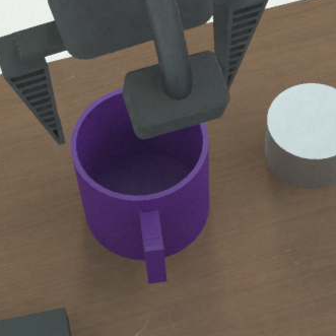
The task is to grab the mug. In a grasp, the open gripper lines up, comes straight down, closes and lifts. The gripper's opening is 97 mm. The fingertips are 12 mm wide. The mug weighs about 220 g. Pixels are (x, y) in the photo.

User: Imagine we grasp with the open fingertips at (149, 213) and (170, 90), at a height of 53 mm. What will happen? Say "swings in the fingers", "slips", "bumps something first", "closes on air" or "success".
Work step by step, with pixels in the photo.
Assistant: Way in: a finger hits the mug at (156, 194).
Answer: bumps something first
